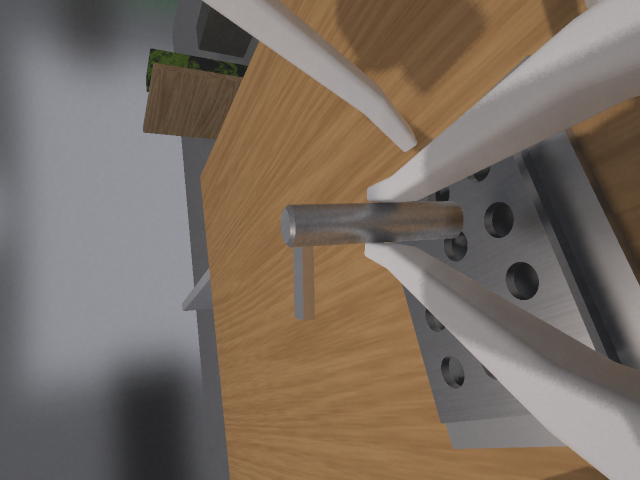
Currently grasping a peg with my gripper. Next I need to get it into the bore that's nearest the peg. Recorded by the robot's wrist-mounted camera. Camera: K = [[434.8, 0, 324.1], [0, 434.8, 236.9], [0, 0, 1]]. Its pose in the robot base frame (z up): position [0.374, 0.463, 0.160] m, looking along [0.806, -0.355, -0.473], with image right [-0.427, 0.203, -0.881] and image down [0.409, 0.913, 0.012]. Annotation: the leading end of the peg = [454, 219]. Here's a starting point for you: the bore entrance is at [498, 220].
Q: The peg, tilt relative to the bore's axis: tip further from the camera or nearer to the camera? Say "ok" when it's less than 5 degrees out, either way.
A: Nearer

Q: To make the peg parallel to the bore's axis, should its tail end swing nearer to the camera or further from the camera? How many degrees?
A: 7.6 degrees nearer

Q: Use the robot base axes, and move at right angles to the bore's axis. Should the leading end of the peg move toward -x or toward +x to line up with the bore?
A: -x

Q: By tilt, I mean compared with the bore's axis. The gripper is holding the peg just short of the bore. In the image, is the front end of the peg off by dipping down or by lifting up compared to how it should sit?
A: up

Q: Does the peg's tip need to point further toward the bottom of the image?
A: Yes

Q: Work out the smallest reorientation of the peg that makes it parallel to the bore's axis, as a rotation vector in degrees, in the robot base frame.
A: [-1, -8, 0]

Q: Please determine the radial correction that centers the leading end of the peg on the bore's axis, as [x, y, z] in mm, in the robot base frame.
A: [-1.5, 0.7, 0.0]

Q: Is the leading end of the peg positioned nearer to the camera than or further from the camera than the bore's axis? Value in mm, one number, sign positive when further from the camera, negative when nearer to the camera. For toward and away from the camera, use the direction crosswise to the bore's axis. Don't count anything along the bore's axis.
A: +1.6

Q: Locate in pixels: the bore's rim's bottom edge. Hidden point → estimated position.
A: [497, 238]

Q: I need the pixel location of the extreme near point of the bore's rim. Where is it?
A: [513, 220]

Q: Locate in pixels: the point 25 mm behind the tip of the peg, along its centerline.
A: [390, 222]

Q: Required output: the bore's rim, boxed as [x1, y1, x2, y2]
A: [483, 201, 513, 238]

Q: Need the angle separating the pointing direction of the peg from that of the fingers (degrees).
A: 83.1

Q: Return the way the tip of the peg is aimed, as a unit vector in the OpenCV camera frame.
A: [0.94, -0.05, 0.35]

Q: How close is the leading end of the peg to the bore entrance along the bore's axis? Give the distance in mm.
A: 19.9 mm

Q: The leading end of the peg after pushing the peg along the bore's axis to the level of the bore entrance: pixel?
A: [494, 220]
